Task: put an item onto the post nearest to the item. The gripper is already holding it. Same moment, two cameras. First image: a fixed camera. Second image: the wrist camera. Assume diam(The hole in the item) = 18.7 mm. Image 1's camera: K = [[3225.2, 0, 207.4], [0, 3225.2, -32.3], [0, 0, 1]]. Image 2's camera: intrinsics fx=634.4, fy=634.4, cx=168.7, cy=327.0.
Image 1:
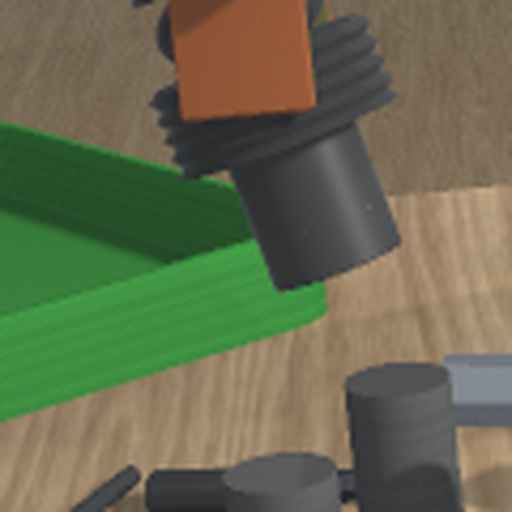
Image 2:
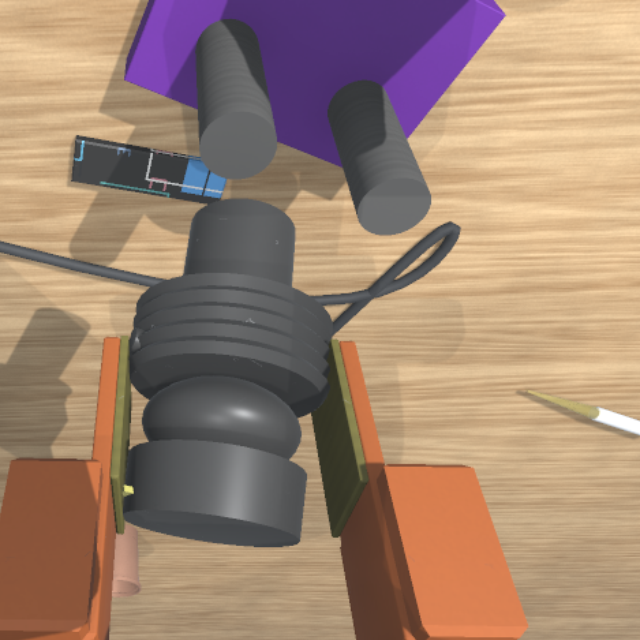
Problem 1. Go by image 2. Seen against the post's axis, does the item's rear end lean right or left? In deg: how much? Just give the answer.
10.3° left

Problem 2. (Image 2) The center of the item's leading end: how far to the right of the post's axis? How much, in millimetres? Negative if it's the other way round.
-1.0

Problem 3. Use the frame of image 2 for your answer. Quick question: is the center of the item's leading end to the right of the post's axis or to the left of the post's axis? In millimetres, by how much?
1.0 mm left

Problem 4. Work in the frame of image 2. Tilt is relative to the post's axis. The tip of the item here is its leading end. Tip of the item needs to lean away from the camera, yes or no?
Yes

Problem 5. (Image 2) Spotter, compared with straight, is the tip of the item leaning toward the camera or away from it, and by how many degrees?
Toward the camera, 14.4°

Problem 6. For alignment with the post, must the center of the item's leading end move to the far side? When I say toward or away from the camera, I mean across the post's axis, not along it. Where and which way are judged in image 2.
No

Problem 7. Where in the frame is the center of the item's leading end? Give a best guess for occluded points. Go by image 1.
(339, 266)

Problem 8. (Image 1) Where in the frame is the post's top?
(397, 379)

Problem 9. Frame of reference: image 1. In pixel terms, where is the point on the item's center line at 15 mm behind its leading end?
(305, 179)

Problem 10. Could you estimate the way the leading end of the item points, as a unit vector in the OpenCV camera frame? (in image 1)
[0.36, 0.93, 0.02]

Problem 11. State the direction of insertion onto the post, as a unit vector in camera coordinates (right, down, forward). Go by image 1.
[0.11, 0.98, 0.19]

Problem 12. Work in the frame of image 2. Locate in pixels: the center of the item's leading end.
(242, 230)

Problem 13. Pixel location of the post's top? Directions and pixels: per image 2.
(238, 147)

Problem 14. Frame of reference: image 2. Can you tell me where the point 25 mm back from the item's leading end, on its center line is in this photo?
(230, 336)

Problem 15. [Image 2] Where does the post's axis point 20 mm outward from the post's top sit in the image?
(244, 202)

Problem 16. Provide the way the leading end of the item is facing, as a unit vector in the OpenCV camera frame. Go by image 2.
[0.14, -0.89, 0.43]

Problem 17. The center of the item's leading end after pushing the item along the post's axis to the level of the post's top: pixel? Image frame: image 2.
(236, 174)

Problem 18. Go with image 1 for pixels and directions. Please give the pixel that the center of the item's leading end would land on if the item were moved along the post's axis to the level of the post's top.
(351, 383)

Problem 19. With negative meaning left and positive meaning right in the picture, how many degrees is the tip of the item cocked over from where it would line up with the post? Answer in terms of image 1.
15.2°

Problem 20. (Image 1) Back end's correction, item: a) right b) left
a

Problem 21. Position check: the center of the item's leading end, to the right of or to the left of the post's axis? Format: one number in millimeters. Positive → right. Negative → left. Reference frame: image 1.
-7.3

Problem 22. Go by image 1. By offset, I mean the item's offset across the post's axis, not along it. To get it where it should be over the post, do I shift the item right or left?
right
